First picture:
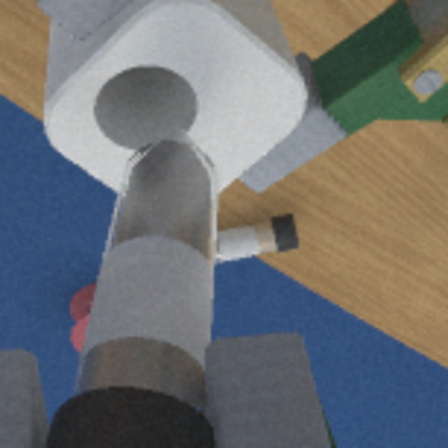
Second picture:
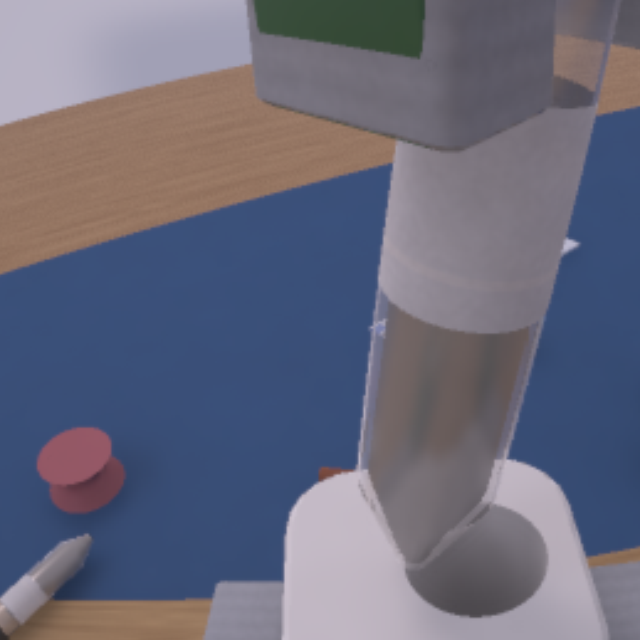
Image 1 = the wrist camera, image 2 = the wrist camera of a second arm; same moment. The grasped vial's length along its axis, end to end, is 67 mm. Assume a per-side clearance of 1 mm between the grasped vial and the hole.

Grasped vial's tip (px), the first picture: (176, 136)
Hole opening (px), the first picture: (146, 109)
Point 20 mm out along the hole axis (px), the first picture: (155, 198)
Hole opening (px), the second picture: (475, 556)
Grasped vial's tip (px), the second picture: (412, 557)
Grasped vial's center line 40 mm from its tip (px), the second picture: (480, 201)
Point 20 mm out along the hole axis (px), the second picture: (476, 421)
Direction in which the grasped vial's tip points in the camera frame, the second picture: [-0.17, 0.87, 0.45]
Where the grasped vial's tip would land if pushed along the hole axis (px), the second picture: (412, 560)
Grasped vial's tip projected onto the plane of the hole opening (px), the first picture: (176, 134)
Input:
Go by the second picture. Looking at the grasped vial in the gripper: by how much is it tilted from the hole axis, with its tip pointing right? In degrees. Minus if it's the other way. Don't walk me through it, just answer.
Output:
-10
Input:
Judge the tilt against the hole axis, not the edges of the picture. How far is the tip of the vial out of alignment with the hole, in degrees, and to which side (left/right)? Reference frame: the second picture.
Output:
10 degrees, left
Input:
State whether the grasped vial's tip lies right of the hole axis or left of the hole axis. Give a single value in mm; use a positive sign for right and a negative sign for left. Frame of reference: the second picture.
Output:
-6.6
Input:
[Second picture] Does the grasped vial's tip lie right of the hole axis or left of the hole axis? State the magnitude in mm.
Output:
Left, 6.6 mm
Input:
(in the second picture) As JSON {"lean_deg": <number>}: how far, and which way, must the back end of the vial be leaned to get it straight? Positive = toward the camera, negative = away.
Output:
{"lean_deg": 3}
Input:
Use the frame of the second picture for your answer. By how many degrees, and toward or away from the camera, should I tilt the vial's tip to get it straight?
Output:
3 degrees, away from the camera.
